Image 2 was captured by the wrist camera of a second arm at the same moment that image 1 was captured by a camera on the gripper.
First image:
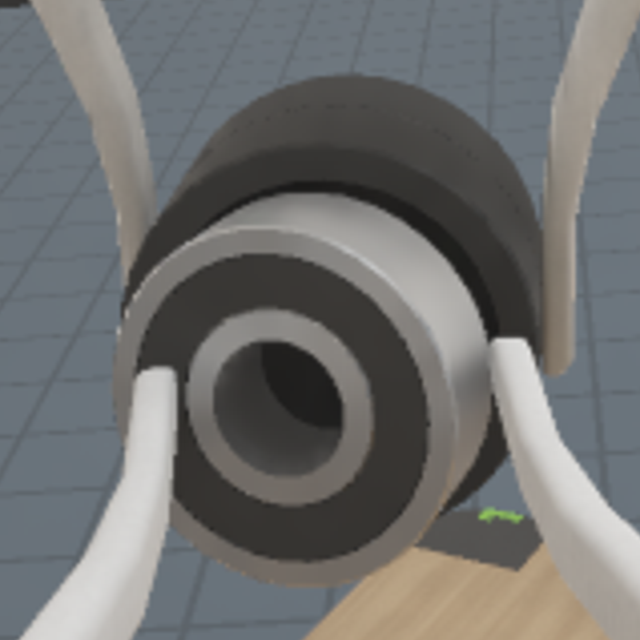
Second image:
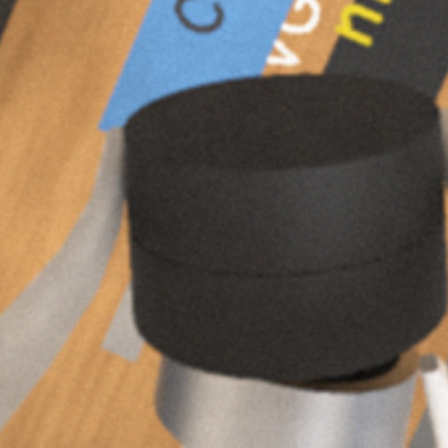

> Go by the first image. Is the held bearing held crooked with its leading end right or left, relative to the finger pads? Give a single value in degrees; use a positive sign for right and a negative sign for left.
22

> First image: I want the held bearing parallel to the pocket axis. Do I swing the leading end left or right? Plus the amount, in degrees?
Left, 14°

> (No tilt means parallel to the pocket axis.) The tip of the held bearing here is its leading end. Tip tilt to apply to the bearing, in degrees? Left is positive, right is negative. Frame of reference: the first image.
+14°
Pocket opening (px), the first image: [326, 347]
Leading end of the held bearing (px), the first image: [323, 364]
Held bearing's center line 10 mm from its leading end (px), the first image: [282, 404]
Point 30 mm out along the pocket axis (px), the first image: [277, 507]
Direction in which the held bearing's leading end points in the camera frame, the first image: [0.33, -0.10, 0.94]
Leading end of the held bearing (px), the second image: [294, 331]
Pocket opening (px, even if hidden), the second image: [291, 300]
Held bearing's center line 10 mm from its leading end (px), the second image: [280, 409]
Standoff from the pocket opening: 4.0 mm
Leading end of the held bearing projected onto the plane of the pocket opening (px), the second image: [292, 300]
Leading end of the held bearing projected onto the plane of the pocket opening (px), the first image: [328, 346]

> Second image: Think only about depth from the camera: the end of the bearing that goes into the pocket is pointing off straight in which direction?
Away from the camera

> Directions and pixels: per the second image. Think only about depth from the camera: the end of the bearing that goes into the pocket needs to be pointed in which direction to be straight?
Toward the camera
